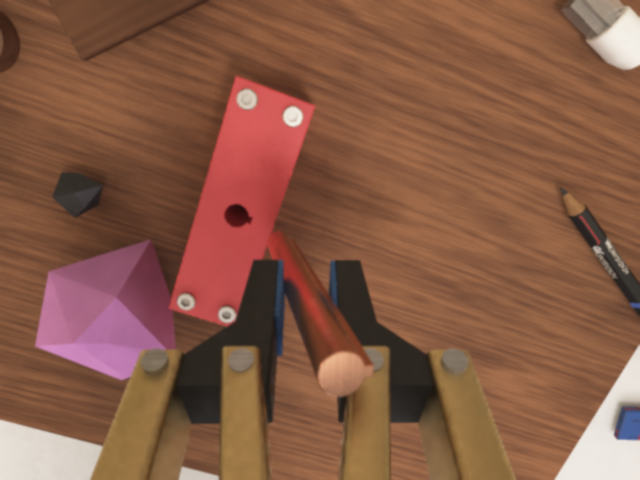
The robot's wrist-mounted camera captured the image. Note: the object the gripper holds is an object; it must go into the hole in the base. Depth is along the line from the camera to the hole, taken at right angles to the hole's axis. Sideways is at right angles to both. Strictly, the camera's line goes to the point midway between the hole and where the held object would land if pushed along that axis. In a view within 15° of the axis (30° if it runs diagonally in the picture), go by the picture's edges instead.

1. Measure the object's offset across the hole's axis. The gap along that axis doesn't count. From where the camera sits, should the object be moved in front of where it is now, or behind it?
in front

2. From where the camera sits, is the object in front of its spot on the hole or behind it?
behind

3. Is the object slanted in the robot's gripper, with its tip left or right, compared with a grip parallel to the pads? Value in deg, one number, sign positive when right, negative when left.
-10

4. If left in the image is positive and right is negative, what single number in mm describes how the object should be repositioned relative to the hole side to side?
+16.1 mm

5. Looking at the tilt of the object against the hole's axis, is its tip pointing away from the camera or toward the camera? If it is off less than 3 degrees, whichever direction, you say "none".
away

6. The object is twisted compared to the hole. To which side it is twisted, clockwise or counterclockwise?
Counterclockwise
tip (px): (278, 242)
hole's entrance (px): (236, 215)
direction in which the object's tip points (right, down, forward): [-0.20, -0.23, 0.95]
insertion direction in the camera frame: [-0.02, -0.29, 0.96]
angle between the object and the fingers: 31 degrees
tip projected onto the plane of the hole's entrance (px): (279, 238)
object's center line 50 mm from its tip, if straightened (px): (263, 308)
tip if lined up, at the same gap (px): (234, 219)
